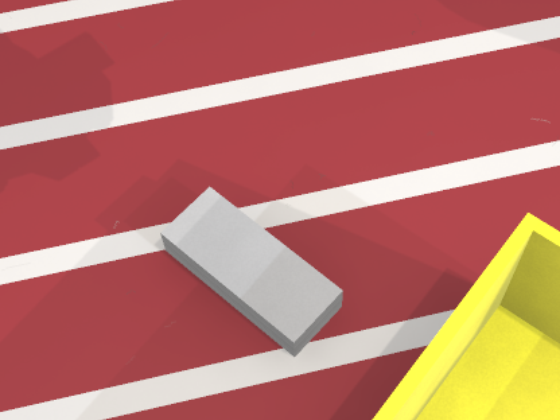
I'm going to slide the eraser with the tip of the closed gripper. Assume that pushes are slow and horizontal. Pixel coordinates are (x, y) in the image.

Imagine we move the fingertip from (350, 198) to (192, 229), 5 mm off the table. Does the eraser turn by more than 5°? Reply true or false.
true
